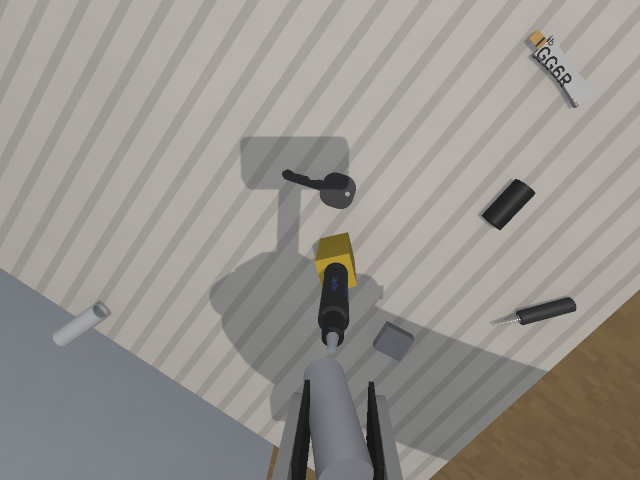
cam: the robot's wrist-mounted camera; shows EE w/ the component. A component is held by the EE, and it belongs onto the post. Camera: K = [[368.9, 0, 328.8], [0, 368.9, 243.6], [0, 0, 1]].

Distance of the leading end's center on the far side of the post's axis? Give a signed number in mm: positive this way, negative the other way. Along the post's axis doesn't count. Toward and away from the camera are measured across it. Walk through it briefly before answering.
Leading end at [323, 375], post at [331, 350]
Gap along the axis ≈ 13.0 mm
Pushed straight on, it lands at [325, 356]
Its miss has a component of 6.4 px away from the camera
Scale that way ≈ 2.16 px/mm
Offset = 6.4 / 2.16 = 3.0 mm
Answer: 3.0
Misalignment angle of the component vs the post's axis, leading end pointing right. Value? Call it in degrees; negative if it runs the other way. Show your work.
Leading end at [323, 375]
30 mm back along its center line: [336, 435]
If it were straight, that would be at [318, 436]
The difference has a component of 18.2 px right
At about 3.34 px/mm, that's 18.2 / 3.34 = 5.4 mm
Its rear end leans asin(5.4 / 30) = 10° that way, so its leading end points left
Answer: -10
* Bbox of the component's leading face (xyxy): [303, 357, 343, 392]
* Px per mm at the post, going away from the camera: 2.2
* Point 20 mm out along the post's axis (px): [330, 380]
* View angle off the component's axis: 36 deg
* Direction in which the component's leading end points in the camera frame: [-0.15, -0.26, 0.95]
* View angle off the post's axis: 32 deg
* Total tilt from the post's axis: 10 deg
